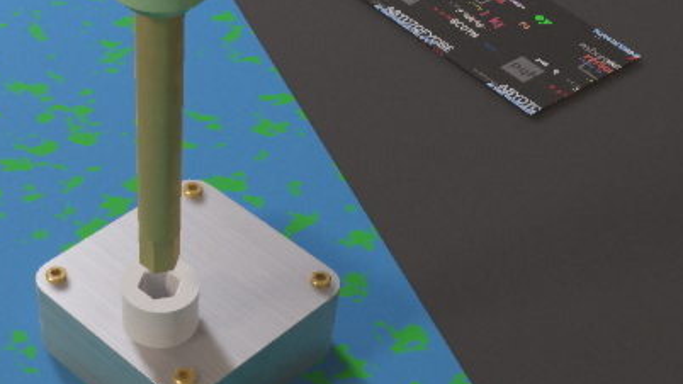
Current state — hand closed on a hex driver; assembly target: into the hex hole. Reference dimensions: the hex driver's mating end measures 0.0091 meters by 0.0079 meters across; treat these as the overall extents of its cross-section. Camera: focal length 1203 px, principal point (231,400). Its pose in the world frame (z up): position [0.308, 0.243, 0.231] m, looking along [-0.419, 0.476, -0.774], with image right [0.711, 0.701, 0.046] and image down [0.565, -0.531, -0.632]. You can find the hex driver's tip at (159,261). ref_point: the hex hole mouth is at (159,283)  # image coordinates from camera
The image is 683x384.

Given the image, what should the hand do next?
Move the hex driver 3.1 mm farther from the camera. Then slide it straight in.
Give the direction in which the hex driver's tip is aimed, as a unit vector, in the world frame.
[0.00, 0.00, -1.00]
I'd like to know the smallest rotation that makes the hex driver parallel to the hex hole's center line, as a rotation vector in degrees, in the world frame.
[0, 0, 0]
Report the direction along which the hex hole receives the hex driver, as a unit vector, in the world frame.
[0.00, 0.00, -1.00]
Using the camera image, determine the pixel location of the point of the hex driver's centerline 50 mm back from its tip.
(159,70)
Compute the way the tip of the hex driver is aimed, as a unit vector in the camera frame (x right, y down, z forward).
[-0.05, 0.63, 0.77]
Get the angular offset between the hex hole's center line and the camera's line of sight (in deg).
45 degrees
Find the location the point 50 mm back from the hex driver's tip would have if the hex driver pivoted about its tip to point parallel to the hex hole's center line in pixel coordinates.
(159,70)
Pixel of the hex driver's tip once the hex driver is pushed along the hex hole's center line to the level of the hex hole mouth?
(159,293)
